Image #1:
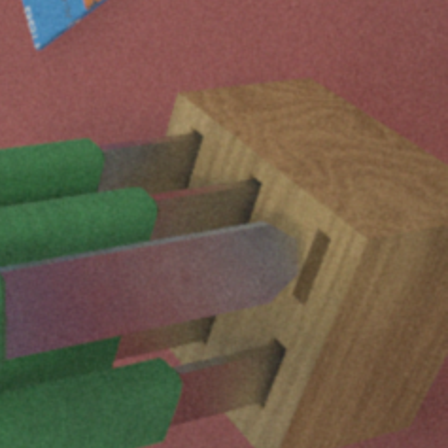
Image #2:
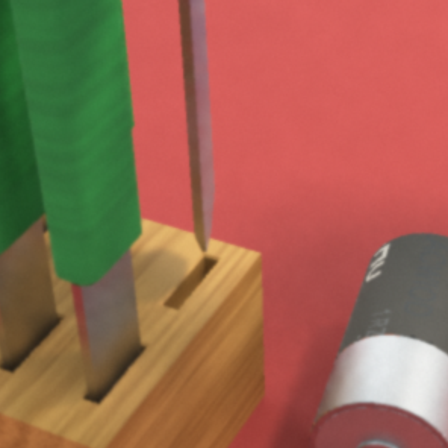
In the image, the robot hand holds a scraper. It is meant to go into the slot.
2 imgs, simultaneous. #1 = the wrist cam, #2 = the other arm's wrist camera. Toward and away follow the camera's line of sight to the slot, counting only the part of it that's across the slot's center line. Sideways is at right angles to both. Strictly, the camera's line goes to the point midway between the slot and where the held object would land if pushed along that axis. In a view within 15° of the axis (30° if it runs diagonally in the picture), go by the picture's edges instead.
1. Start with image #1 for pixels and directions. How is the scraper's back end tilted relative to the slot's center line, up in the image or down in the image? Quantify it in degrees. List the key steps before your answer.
Tip at [295, 256]
50 mm back along its center line: [98, 295]
If it were straight, that would be at [98, 295]
The difference has a component of 0.0 px down in the image
At about 5.36 px/mm, that's 0.0 / 5.36 = 0.0 mm
Its back end leans asin(0.0 / 50) = 0° that way
Final answer: 0°
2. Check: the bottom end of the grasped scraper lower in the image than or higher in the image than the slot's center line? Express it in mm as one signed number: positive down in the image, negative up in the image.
-2.9
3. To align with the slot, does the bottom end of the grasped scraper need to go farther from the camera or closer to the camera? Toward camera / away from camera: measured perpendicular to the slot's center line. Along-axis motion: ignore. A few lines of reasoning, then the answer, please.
Image #1: tip at [295, 256], slot at [309, 268]
Image #2: tip at [206, 241], slot at [190, 280]
Let g be the gap along the axis, d the offset away from image #1's camera, and s the offset downward in image #1
s ≈ -2.9 mm
In image #1 it looks 1.8 mm out along the axis: 0.72 g + 0.69 d + 0.01 s = 1.8
In image #2 it looks 4.1 mm across the axis (right is positive): -0.96 d + 0.27 s = 4.1
Solving: g = 7.4 mm, d = -5.1 mm
Final answer: Farther
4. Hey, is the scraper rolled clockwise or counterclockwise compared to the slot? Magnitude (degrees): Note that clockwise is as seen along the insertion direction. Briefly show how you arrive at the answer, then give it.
Across its tip, its midline runs from [295, 273] to [295, 239]
Matched to the slot, that would run from [290, 270] to [301, 242]
So it's rolled about 21° counterclockwise
Final answer: Counterclockwise, 21°
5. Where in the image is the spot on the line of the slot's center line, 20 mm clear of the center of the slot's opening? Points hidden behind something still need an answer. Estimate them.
[237, 282]
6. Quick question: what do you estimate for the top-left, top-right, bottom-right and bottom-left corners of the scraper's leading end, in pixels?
[293, 238], [298, 240], [297, 274], [293, 272]
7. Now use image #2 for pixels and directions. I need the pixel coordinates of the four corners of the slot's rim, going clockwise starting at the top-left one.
[203, 254], [218, 259], [177, 308], [161, 303]
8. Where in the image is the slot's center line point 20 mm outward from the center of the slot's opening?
[185, 207]
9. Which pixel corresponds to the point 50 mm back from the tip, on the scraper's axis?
[194, 36]
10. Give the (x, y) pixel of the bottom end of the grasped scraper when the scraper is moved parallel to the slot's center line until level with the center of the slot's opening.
[208, 267]
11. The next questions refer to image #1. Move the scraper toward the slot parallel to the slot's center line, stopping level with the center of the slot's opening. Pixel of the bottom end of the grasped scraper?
[321, 251]
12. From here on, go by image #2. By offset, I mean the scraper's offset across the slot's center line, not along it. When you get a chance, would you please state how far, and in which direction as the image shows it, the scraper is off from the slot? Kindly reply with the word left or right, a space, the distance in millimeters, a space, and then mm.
right 4.0 mm
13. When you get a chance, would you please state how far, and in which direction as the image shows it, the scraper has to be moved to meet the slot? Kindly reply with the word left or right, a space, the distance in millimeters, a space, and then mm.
left 4.0 mm
